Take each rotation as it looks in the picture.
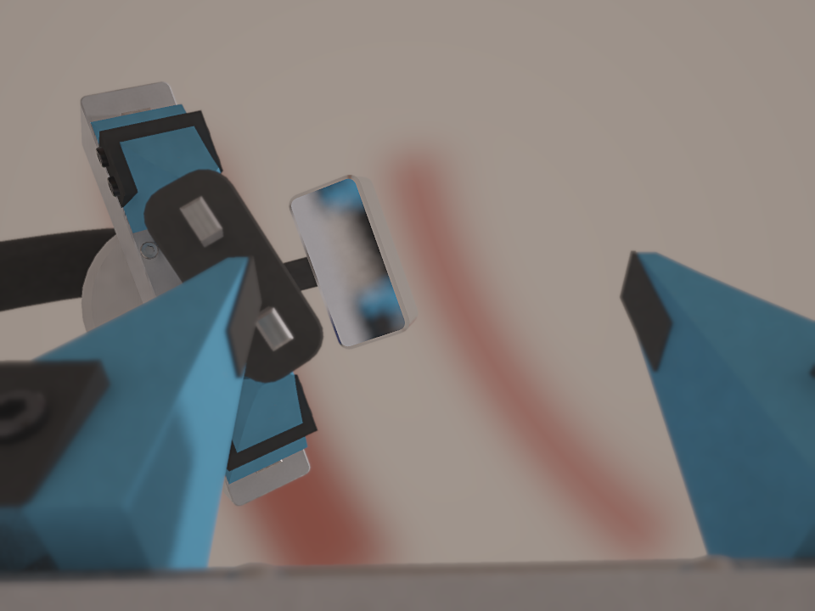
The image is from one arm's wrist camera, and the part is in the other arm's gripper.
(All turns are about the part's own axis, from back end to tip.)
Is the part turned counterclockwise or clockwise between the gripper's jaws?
counterclockwise
